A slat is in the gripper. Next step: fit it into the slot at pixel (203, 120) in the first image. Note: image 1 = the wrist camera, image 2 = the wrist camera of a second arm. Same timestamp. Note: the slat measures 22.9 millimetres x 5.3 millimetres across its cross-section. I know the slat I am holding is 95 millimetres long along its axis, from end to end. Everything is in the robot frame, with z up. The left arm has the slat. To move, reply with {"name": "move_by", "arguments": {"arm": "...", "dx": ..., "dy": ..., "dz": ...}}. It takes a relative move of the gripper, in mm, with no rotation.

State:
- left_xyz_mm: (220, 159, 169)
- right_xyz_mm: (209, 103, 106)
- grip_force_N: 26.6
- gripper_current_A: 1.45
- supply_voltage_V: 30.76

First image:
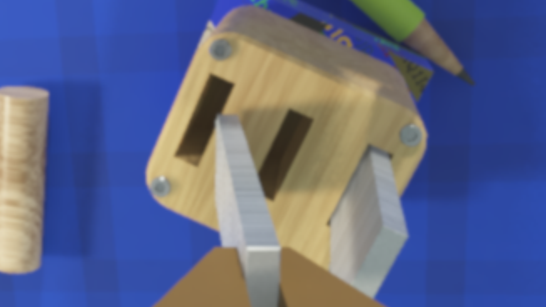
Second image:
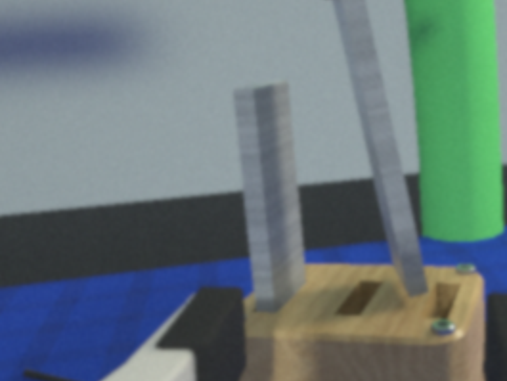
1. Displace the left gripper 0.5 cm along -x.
{"name": "move_by", "arguments": {"arm": "left", "dx": -5, "dy": 0, "dz": 0}}
